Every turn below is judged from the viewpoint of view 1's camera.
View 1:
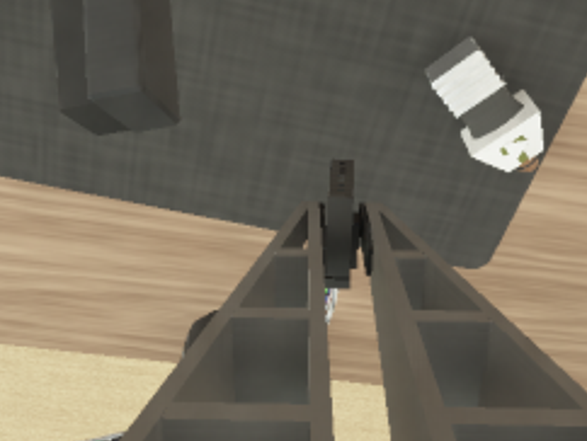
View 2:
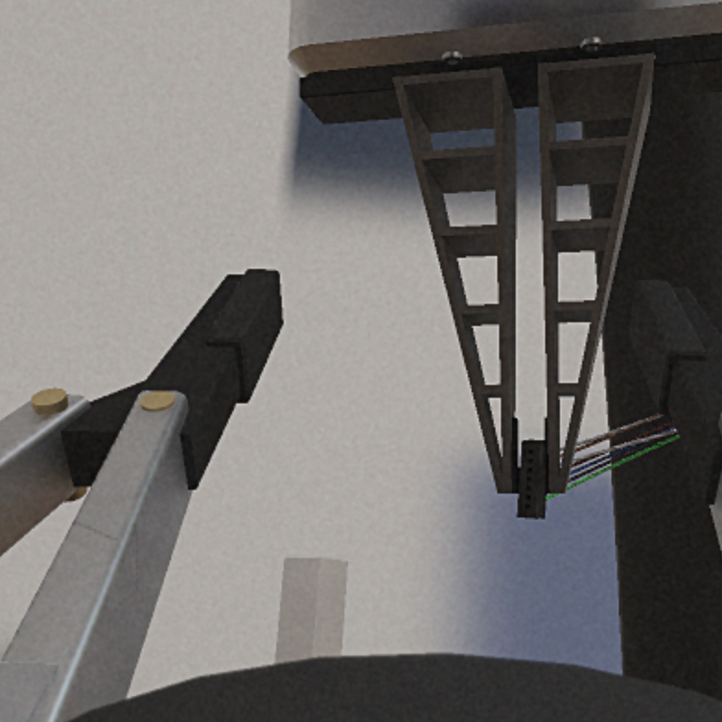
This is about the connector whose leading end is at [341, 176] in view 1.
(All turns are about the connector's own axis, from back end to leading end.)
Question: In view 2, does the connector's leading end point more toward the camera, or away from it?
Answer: toward

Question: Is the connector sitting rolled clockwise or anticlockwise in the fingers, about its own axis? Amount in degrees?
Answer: clockwise, 4 degrees
